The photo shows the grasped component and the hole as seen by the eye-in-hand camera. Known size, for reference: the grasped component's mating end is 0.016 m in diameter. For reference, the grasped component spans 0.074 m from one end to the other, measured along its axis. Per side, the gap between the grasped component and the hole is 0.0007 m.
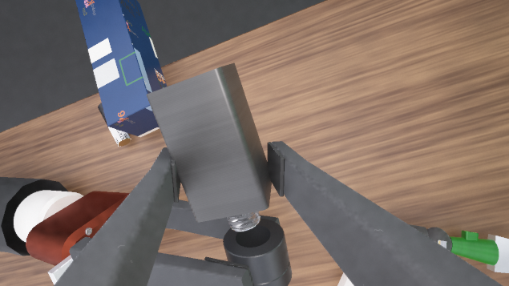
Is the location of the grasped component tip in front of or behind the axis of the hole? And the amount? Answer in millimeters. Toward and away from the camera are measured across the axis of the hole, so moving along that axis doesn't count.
Behind, 1 mm

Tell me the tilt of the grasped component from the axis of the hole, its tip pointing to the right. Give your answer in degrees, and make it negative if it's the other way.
6

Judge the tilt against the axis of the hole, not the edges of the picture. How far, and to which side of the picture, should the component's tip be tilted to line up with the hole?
6° to the left

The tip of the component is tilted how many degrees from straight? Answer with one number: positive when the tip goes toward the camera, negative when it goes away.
+4°
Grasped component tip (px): (245, 222)
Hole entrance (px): (252, 235)
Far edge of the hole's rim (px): (250, 225)
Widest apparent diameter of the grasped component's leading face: 29 px
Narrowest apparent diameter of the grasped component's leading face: 15 px
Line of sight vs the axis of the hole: 55°
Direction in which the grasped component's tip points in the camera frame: [0.34, 0.92, 0.20]
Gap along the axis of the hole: 8 mm
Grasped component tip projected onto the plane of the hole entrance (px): (248, 235)
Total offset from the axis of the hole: 2 mm
